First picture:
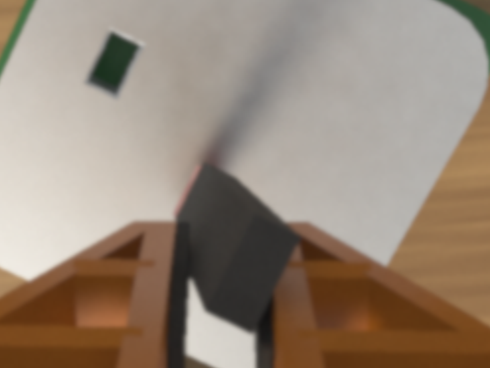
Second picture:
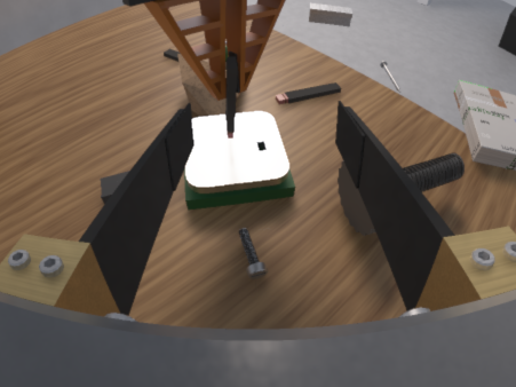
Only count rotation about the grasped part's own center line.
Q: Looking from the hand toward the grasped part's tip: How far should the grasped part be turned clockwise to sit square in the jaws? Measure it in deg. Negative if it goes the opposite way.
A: -26.9
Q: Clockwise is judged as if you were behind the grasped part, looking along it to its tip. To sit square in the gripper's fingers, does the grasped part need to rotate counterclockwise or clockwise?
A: Counterclockwise
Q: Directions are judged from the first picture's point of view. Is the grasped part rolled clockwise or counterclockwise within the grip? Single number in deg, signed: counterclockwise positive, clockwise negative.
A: -26.9
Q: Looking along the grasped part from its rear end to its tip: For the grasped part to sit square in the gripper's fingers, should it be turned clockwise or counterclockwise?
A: Counterclockwise
